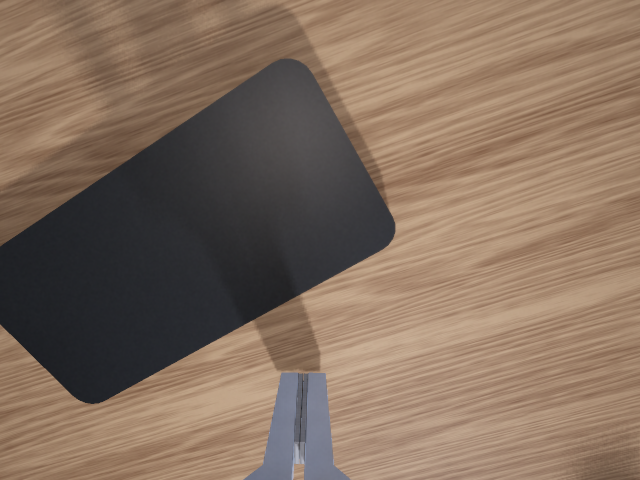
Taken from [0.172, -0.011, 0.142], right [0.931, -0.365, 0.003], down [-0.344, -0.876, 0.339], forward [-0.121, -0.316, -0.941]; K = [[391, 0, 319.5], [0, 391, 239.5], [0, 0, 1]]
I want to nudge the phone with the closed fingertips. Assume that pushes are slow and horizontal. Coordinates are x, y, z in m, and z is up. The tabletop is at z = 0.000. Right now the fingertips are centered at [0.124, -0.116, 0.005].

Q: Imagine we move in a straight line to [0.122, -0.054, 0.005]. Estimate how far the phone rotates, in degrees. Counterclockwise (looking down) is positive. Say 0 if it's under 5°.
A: 15

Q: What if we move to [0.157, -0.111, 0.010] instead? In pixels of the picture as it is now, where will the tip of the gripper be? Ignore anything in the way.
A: [374, 357]

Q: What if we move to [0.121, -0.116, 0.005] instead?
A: [296, 384]

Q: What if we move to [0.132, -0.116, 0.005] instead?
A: [320, 376]
